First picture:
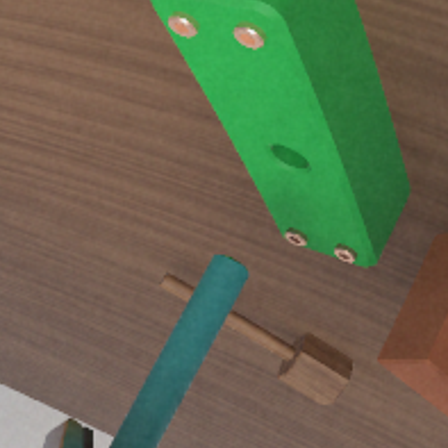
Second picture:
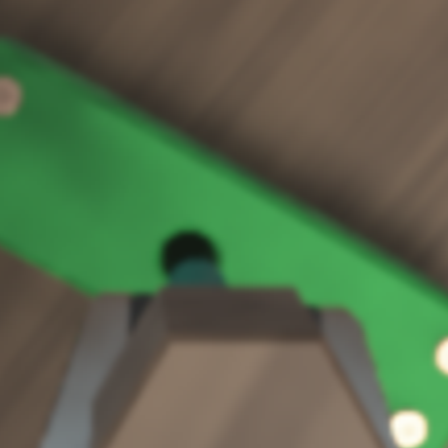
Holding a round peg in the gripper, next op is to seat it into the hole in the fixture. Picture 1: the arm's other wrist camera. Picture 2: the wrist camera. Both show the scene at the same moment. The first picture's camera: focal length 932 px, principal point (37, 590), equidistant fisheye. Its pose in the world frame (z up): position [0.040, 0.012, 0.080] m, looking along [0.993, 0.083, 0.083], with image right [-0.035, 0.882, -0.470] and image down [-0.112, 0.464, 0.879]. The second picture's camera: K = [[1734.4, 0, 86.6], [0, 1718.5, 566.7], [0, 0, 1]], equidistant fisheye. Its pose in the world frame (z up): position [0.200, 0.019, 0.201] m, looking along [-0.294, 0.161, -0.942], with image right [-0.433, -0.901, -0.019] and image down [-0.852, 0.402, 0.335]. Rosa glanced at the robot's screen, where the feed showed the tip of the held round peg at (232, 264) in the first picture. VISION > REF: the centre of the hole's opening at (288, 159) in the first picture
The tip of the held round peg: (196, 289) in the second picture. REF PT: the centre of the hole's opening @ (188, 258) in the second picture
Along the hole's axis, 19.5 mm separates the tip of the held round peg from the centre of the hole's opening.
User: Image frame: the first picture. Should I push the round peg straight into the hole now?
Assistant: Yes. It's lined up and straight, so push it straight in.
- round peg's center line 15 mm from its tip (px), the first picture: (184, 351)
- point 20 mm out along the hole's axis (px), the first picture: (231, 267)
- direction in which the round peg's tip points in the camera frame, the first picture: [0.48, -0.88, -0.09]
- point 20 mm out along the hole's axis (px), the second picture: (196, 292)
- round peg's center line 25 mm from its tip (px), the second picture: (210, 341)
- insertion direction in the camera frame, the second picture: [0.02, -0.33, 0.94]
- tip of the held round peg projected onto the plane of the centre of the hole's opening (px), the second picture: (189, 257)
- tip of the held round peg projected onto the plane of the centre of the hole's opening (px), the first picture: (287, 159)
